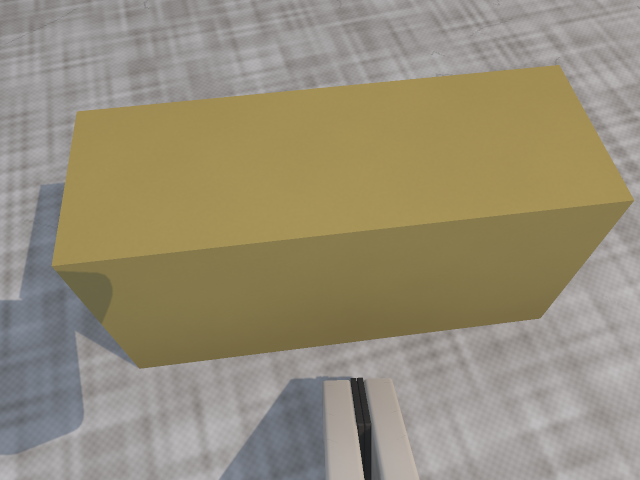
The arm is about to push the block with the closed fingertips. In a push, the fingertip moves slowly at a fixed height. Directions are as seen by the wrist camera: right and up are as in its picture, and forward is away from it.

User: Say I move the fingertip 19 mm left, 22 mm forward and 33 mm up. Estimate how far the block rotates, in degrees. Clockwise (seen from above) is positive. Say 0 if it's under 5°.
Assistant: 20

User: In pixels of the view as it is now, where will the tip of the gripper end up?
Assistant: [290, 272]

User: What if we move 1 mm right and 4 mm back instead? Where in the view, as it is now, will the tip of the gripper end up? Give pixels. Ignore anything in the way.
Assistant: [363, 409]
